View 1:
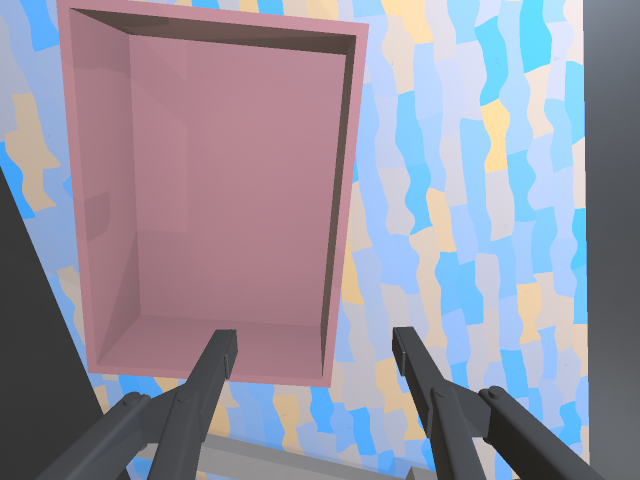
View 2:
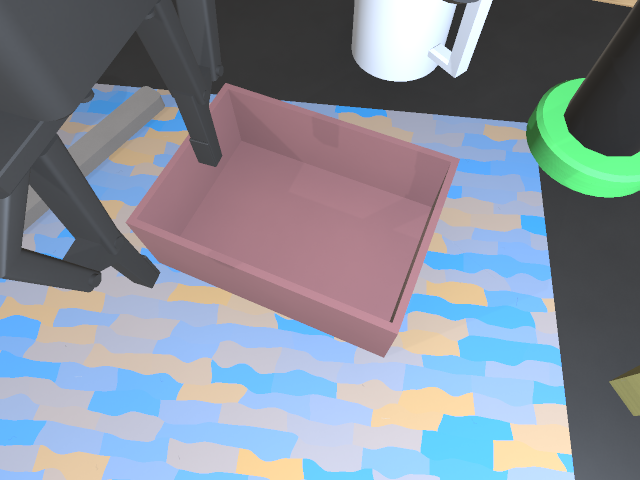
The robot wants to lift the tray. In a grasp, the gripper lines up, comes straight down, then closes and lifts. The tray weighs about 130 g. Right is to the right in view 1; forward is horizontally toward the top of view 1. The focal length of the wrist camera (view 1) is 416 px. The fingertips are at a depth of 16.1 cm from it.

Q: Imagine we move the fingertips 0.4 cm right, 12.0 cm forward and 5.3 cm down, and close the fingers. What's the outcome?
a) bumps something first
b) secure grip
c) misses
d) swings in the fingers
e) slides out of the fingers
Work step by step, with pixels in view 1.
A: Open fingertips: [253, 24] and [393, 24]
Their height above the table: 1.4 cm
Way in: a finger hits the tray at [237, 16].
Answer: a
